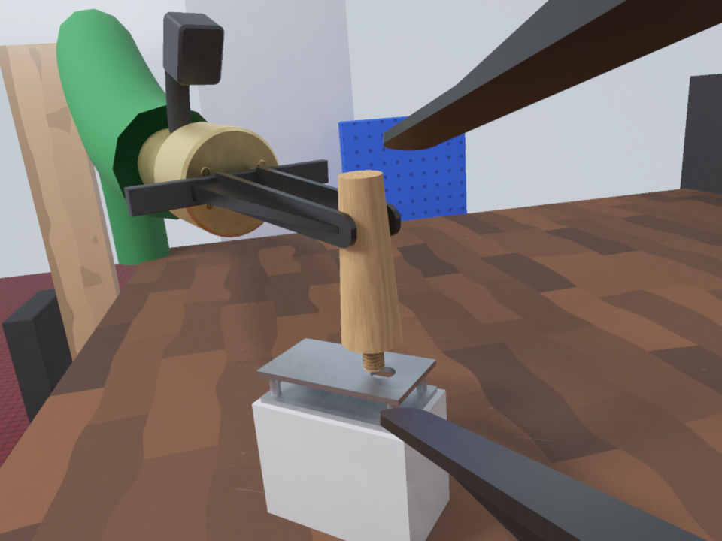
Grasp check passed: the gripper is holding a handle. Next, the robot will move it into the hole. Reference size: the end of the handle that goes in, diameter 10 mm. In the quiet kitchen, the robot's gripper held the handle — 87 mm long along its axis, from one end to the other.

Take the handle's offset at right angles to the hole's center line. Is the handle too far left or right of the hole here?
left

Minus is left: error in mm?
-3.8 mm

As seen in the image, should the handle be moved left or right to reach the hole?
Right

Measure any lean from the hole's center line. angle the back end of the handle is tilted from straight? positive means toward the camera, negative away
+3.2°

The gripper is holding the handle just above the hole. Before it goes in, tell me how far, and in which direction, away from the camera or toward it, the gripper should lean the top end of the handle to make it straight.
3.2 degrees, away from the camera
